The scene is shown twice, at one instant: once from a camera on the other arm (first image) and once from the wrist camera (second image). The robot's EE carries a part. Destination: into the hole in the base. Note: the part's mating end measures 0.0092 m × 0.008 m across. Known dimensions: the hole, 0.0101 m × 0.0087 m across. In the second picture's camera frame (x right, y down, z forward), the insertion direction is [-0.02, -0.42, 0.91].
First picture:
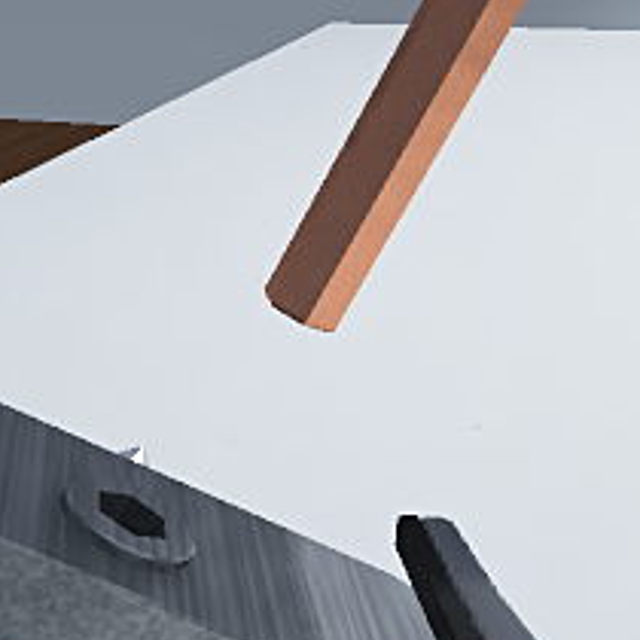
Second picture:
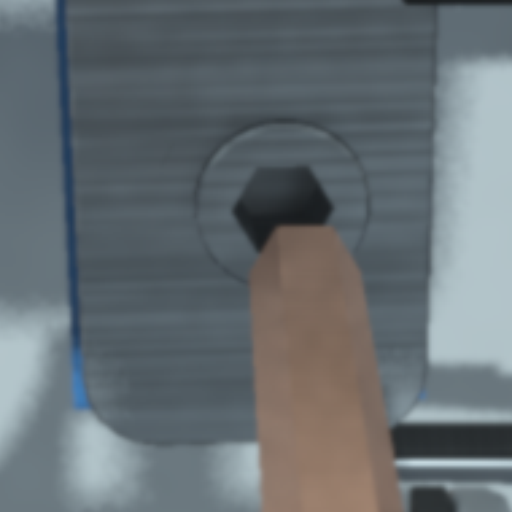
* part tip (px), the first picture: (296, 314)
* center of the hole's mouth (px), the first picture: (132, 514)
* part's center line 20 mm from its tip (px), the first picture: (392, 145)
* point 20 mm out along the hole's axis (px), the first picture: (212, 371)
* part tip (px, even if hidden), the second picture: (304, 269)
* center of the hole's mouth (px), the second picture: (282, 209)
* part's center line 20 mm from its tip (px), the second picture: (315, 364)
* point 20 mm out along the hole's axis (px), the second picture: (298, 284)
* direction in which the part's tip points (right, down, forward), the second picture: [0.02, -0.42, 0.91]
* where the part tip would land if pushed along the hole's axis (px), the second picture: (279, 158)
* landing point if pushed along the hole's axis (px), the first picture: (171, 530)
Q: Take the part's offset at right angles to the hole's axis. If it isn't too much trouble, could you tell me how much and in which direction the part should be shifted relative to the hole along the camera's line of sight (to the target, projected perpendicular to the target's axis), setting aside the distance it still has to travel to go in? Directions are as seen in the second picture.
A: 5.1 mm away from the camera
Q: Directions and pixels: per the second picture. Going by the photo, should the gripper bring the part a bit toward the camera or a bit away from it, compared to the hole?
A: A bit away from the camera, 5.1 mm.
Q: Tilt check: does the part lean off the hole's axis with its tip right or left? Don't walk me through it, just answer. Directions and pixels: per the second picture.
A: right
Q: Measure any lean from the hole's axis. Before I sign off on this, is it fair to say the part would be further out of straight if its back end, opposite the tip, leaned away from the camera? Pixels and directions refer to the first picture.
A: Yes
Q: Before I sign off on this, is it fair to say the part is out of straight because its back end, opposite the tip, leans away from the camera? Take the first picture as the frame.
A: Yes
